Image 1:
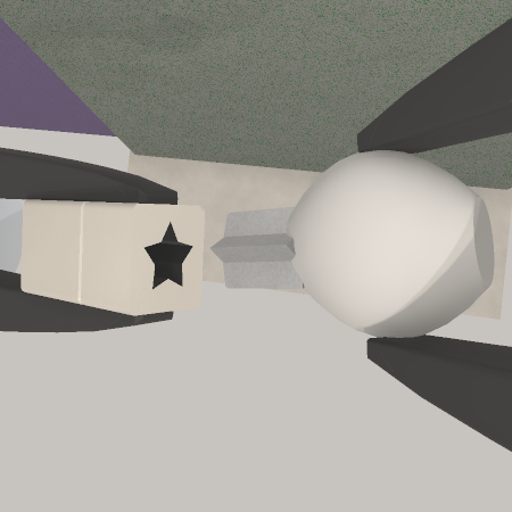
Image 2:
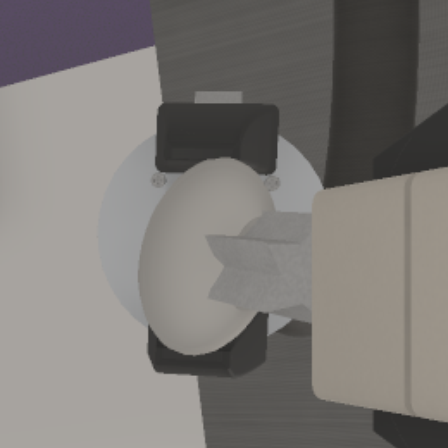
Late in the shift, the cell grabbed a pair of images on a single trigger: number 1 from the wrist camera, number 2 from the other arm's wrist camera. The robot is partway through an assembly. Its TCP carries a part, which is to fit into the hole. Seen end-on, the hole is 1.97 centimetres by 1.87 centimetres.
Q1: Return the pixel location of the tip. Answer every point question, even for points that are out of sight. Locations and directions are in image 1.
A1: [233, 251]

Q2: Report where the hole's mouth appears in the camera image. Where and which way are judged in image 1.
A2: [169, 258]

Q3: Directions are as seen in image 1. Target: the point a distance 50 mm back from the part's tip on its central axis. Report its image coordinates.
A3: [432, 243]

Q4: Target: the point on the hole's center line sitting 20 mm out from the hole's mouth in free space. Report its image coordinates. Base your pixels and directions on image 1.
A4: [225, 265]

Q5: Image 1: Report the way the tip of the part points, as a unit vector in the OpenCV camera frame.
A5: [-0.69, 0.04, 0.72]

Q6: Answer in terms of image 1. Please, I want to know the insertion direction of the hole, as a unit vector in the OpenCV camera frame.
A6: [-0.69, -0.06, 0.72]

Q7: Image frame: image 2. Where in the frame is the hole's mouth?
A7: [399, 294]

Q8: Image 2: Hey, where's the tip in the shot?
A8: [310, 273]

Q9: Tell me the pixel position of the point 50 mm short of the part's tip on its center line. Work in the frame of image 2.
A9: [183, 252]

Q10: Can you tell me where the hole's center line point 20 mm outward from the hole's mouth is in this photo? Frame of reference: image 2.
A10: [323, 294]

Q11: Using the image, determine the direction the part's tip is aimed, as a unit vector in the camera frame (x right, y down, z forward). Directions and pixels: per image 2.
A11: [0.29, 0.11, -0.95]

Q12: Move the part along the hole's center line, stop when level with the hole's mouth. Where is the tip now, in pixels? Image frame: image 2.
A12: [389, 269]

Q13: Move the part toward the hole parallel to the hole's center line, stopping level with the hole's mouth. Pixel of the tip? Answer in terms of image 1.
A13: [173, 245]

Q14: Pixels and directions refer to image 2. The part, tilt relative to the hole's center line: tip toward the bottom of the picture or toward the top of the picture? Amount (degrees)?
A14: down, 6.1°

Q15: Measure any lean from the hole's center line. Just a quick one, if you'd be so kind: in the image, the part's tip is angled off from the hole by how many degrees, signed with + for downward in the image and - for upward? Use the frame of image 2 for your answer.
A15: +6.1°

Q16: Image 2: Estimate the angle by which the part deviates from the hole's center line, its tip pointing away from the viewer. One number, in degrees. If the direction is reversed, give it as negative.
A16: 0.1

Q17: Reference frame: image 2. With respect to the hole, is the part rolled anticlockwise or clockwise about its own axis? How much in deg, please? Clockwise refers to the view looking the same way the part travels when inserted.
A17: anticlockwise, 12.0°

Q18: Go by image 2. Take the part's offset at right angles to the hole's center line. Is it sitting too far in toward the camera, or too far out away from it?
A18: Too far in toward the camera

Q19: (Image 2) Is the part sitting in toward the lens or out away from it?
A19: in

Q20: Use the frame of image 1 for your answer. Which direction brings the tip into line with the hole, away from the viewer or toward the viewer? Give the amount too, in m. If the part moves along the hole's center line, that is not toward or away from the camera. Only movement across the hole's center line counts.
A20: toward, 0.0013 m

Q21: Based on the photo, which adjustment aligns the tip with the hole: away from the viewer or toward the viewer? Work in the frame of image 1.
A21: toward

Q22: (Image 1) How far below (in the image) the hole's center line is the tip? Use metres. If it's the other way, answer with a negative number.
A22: -0.0037

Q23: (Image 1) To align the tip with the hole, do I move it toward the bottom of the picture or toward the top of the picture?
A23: down
